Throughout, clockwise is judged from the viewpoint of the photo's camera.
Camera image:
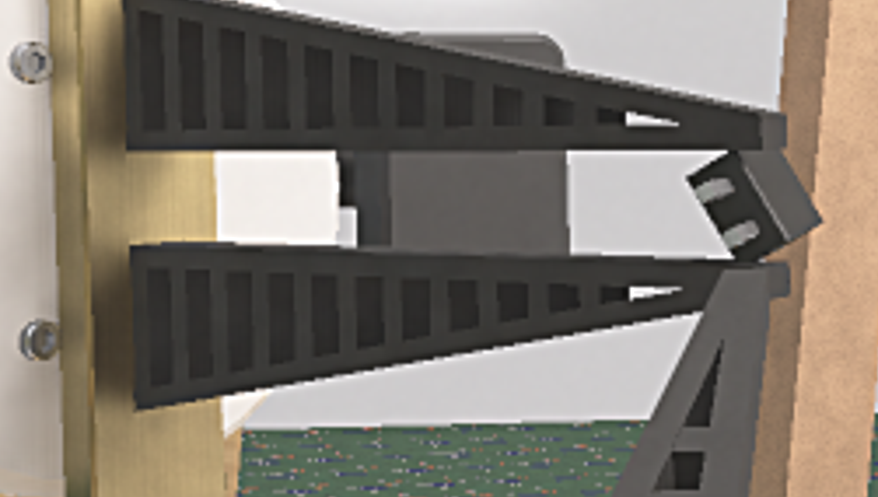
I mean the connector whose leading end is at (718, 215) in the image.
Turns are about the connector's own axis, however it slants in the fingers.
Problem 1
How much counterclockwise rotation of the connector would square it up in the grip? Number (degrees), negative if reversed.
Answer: -30.3
